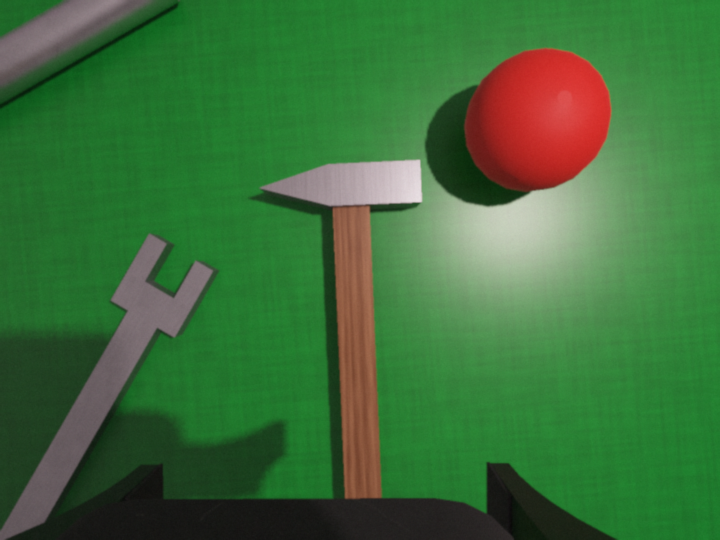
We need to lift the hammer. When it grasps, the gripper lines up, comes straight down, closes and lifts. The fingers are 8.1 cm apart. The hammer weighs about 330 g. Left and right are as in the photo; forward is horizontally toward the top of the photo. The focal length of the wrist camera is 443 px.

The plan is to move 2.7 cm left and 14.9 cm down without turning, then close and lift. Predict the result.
A finger hits the hammer on the way in.

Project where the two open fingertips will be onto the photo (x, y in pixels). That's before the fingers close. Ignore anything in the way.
(231, 365) and (369, 364)

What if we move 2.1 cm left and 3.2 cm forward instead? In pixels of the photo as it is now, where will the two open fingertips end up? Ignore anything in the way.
(81, 370) and (403, 368)

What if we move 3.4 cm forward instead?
(163, 362) and (486, 360)
